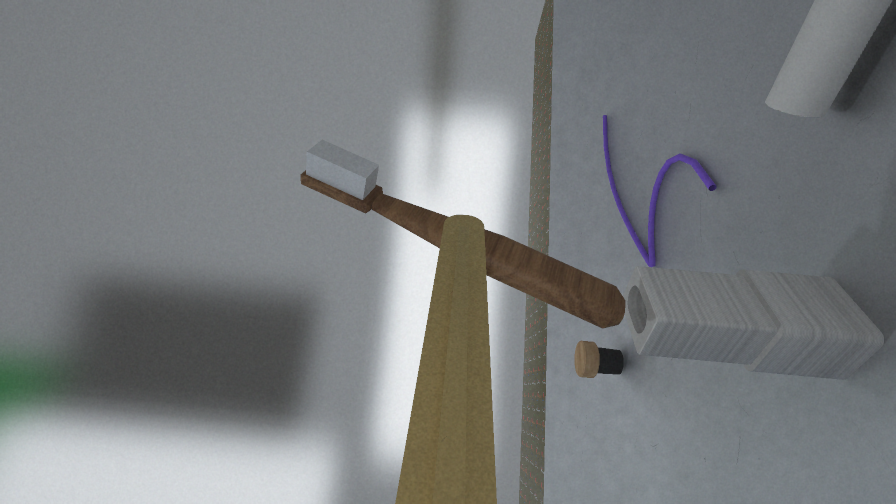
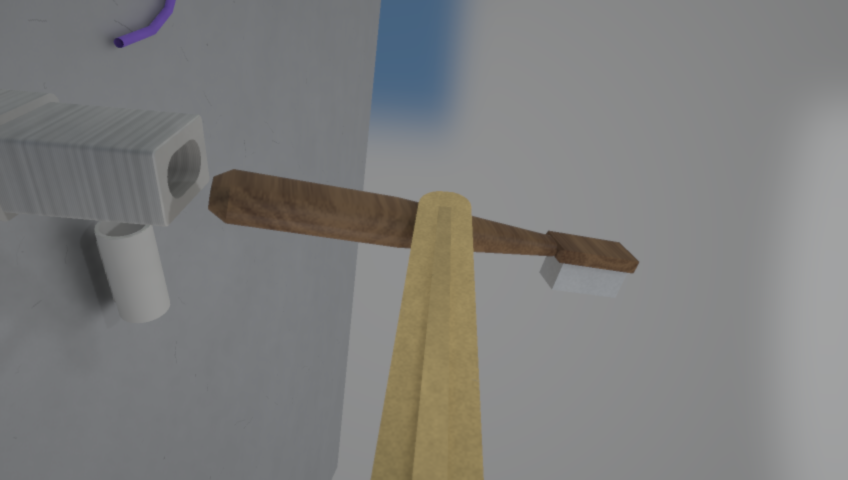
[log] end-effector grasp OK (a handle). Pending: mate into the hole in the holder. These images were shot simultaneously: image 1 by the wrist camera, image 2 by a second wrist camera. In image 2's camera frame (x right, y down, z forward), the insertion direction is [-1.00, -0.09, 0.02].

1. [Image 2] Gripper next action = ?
Tilt the handle's tail end 4.5° up in the image and 19.3° towards the camera, pivoting on its leading end. Twist it 3.2° counterclockwise, as seen from its tail end. Move the handle 5.0 mm up in the image and 3.2 mm away from the camera. Then push it straight in.
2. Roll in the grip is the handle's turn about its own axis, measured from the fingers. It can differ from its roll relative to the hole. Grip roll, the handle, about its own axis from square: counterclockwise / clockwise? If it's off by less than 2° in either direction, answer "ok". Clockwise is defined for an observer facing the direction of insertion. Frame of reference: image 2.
clockwise
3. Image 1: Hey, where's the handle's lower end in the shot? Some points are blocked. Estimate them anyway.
(620, 312)
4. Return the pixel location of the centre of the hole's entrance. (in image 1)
(636, 309)
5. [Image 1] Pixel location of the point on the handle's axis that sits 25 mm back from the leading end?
(548, 279)
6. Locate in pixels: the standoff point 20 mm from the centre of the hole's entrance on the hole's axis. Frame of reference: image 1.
(576, 303)
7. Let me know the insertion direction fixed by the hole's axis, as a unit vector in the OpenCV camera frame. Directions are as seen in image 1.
[1.00, 0.09, -0.02]
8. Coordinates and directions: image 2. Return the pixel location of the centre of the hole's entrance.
(185, 168)
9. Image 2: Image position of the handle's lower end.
(210, 192)
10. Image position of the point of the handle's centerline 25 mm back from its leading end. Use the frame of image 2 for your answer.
(322, 210)
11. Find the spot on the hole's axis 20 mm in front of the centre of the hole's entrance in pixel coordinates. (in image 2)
(272, 175)
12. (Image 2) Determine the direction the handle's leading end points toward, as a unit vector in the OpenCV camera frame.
[-0.94, -0.14, -0.32]
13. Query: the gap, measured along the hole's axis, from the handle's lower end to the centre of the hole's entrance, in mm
7.5
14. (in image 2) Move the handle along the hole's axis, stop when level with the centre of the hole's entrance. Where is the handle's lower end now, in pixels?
(177, 189)
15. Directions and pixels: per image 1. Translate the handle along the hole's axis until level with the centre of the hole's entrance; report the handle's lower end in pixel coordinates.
(644, 314)
